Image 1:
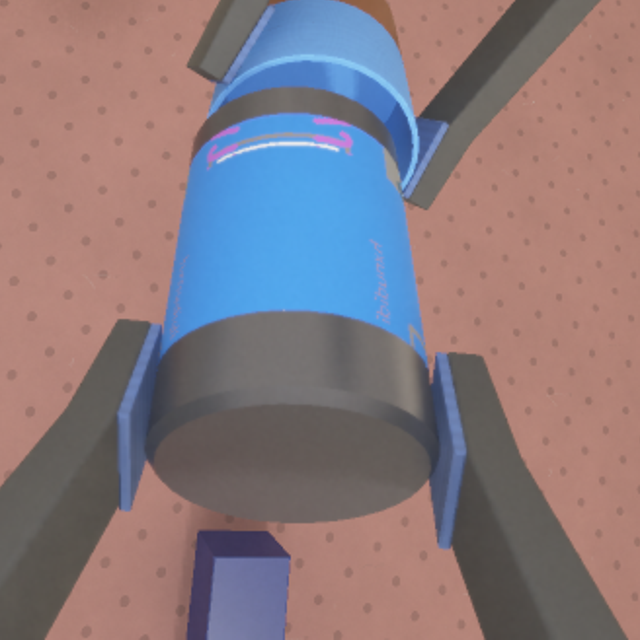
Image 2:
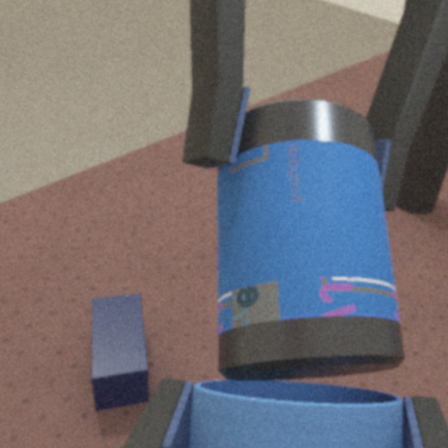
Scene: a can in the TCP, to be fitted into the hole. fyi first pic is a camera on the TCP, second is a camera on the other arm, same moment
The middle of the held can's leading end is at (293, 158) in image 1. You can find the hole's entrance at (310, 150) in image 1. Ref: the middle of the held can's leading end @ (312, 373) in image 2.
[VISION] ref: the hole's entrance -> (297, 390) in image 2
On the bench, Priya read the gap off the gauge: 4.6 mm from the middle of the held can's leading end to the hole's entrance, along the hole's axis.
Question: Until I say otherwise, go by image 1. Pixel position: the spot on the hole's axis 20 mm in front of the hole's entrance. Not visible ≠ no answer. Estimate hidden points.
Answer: (309, 197)

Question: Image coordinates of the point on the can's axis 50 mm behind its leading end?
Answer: (292, 330)

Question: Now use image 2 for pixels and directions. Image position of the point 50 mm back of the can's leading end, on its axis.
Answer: (300, 212)

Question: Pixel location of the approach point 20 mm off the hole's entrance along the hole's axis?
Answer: (302, 318)

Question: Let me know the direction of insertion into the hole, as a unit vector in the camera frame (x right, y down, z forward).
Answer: [-0.06, 0.96, -0.26]

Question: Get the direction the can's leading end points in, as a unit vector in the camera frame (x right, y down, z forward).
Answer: [0.06, 0.92, -0.39]

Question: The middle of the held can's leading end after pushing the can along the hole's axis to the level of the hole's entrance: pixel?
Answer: (311, 390)

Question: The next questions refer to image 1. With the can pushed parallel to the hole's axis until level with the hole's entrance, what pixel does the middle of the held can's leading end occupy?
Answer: (294, 147)

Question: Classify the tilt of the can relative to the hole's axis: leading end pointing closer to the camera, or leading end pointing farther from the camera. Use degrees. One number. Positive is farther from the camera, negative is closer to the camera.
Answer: -10

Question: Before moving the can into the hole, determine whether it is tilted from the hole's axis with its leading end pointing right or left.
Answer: left

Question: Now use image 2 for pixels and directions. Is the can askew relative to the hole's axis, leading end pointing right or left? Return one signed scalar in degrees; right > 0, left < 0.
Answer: 7

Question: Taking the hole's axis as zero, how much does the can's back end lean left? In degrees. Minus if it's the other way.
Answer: 7

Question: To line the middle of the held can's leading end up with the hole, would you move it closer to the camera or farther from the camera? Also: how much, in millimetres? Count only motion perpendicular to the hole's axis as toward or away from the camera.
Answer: closer, 2.1 mm

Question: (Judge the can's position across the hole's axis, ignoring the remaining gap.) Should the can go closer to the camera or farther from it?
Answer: Closer
